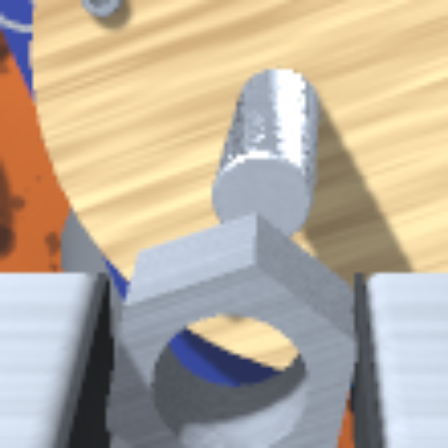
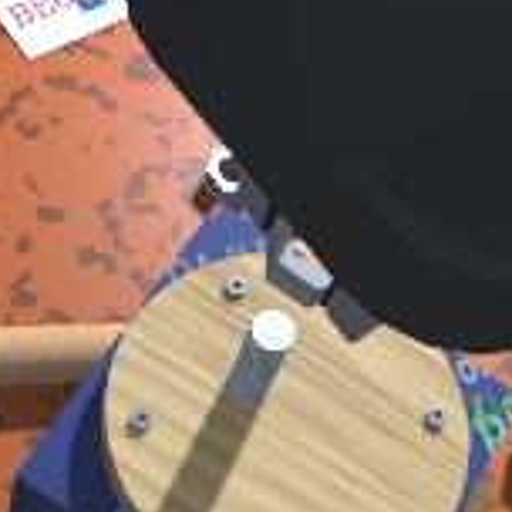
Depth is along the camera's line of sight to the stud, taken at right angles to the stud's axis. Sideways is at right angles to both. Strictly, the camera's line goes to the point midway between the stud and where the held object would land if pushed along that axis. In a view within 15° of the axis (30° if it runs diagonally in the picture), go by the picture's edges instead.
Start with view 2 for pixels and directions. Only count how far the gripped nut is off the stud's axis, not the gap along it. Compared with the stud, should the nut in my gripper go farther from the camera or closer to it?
It should go closer to the camera.
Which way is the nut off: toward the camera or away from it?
Away from the camera, 1.1 mm.
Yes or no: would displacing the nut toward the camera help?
Yes
